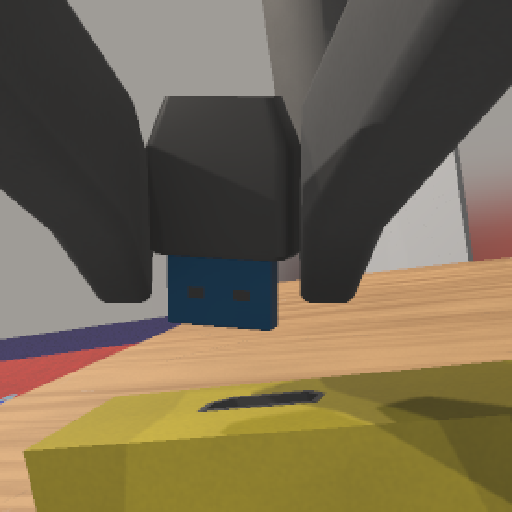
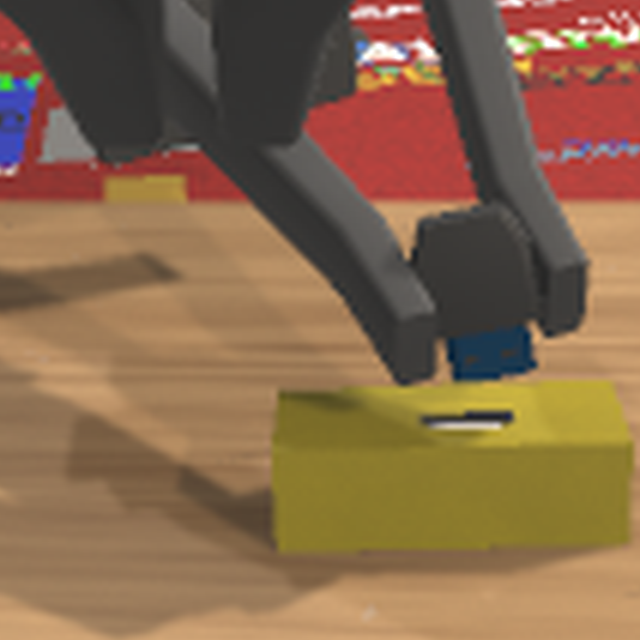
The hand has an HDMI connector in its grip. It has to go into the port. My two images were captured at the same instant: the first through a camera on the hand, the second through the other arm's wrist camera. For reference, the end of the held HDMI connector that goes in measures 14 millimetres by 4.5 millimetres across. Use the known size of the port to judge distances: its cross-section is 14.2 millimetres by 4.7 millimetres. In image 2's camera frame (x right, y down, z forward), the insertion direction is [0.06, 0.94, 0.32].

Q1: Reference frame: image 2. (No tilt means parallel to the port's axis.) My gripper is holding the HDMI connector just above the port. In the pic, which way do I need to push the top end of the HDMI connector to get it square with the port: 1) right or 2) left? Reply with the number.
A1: 1
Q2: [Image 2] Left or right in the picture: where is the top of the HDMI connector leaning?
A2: Left
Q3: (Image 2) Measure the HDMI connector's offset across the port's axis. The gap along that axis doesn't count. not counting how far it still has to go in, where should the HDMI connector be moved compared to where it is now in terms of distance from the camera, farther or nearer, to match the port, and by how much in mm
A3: farther, 3.0 mm
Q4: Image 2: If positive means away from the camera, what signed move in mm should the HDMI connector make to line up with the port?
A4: +3.0 mm
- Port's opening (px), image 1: [263, 400]
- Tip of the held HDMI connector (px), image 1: [225, 323]
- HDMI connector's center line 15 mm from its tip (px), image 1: [224, 206]
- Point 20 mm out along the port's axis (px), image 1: [235, 242]
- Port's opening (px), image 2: [466, 420]
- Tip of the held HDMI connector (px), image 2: [494, 374]
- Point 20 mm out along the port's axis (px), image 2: [464, 309]
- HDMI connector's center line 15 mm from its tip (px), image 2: [477, 290]
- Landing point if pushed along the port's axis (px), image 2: [495, 428]
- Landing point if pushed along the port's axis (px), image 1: [239, 396]
